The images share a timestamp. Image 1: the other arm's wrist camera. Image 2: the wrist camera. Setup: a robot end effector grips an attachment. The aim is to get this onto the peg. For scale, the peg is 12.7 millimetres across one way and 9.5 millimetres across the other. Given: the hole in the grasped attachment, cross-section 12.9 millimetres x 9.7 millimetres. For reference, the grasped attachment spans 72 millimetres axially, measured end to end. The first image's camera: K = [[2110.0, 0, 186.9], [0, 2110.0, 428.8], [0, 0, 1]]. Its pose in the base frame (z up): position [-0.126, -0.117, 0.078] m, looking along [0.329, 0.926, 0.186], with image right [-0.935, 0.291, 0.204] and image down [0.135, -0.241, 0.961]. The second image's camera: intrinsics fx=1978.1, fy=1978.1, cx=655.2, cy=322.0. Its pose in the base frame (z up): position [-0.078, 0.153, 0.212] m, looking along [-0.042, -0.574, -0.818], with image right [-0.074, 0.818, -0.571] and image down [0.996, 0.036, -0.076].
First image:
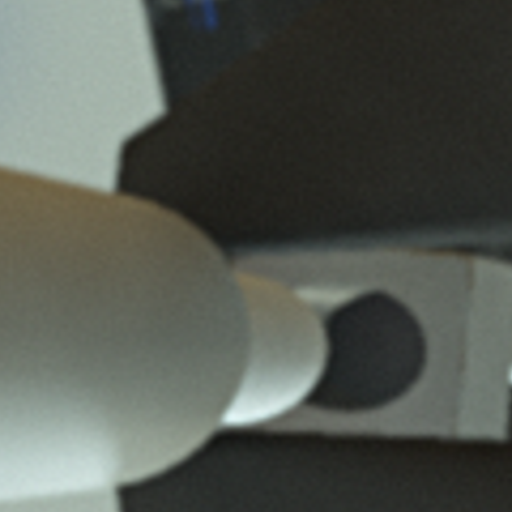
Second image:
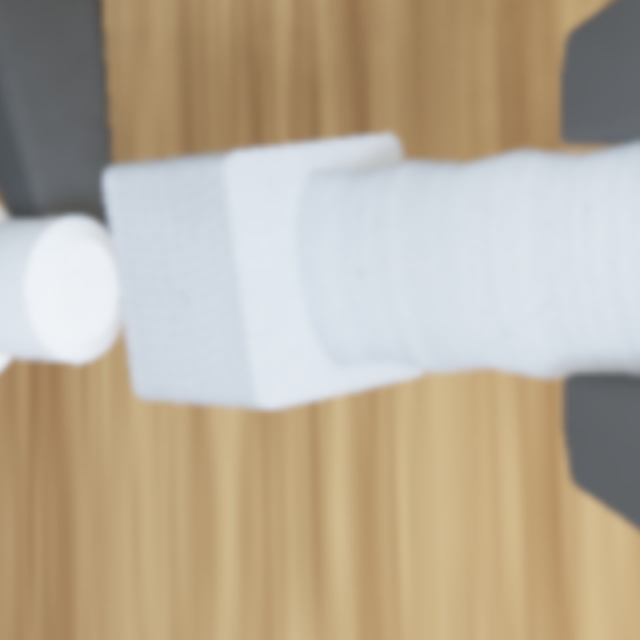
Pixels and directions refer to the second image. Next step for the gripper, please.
Roll the attachment 7.8 degrees clockwise, as seen from its rear end. Move the attachment 1.6 mm down in the image. Then guide it straight on.

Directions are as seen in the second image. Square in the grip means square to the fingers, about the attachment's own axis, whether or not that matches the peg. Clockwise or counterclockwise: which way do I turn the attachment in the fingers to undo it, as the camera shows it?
clockwise
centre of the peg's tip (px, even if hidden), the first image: (240, 349)
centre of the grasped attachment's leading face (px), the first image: (342, 347)
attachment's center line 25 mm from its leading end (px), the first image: (421, 350)
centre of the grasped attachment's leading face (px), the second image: (203, 270)
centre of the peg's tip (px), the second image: (88, 289)
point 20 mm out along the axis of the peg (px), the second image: (202, 291)
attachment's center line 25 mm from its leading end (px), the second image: (381, 267)
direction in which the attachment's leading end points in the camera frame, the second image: [-0.67, -0.01, 0.74]
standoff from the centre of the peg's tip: 19.5 mm
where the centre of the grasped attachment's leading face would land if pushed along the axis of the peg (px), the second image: (92, 271)
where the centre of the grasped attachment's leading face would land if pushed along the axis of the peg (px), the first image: (264, 341)
